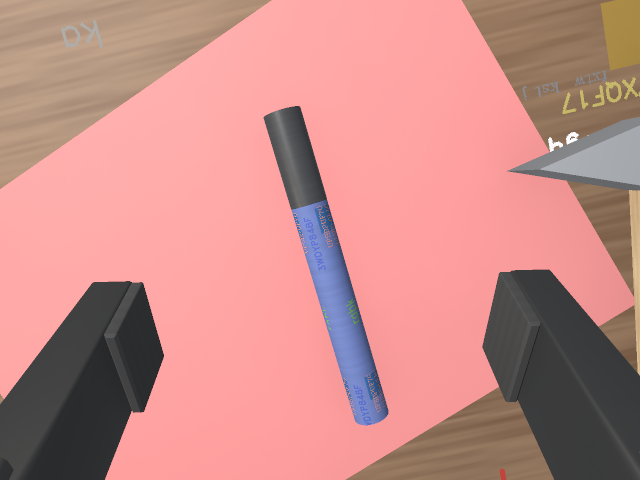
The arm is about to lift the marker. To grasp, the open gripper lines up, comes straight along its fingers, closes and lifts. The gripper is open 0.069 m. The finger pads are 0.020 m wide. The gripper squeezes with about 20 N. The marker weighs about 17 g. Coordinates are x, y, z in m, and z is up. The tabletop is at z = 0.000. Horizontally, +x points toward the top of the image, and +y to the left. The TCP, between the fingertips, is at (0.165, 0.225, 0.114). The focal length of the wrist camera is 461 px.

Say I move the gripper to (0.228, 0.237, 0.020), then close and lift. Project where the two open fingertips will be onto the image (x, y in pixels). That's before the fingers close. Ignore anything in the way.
(201, 92) and (377, 87)

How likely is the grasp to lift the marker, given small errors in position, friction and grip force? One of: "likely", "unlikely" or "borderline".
unlikely

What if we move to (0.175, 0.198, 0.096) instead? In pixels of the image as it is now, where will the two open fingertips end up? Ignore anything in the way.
(292, 257) and (576, 249)

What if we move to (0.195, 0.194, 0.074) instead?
(310, 176) and (553, 169)
